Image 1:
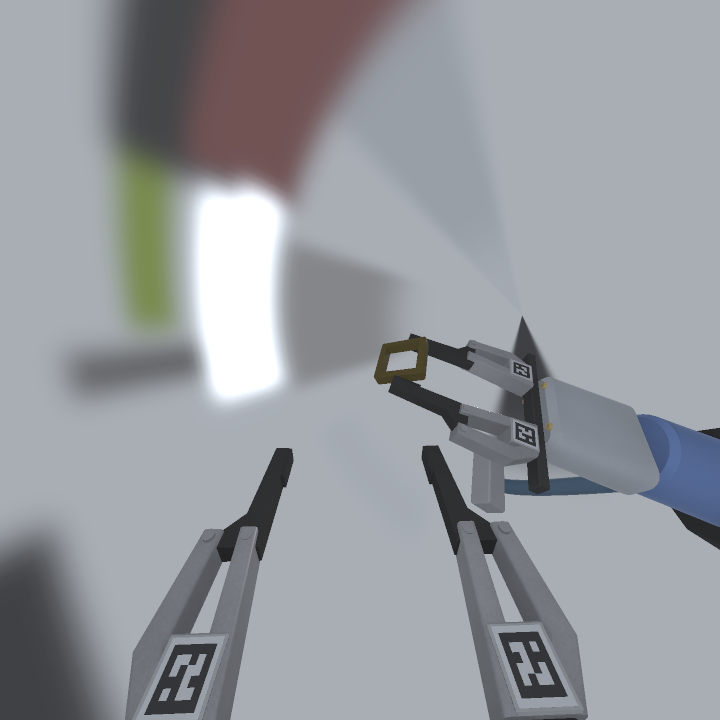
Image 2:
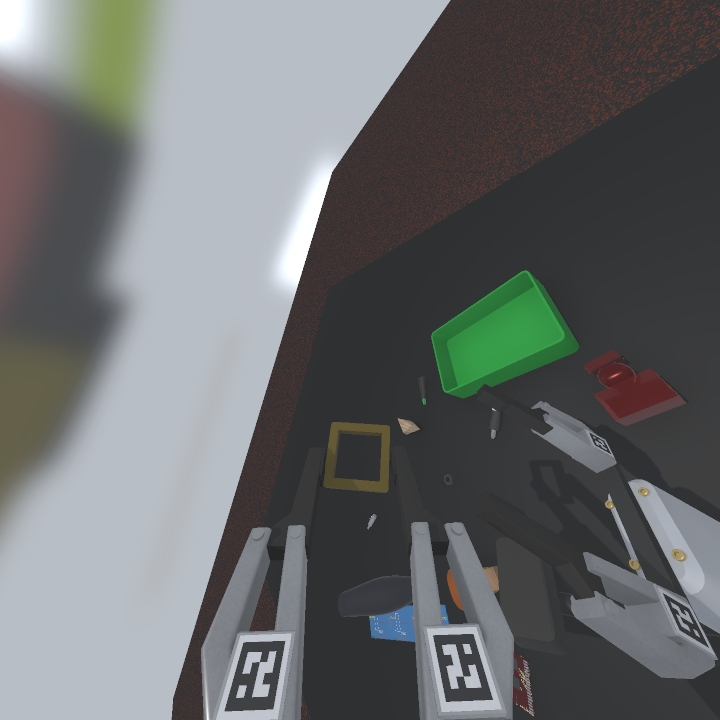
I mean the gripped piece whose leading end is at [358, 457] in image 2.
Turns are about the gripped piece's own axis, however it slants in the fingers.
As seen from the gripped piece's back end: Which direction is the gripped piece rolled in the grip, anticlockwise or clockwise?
clockwise
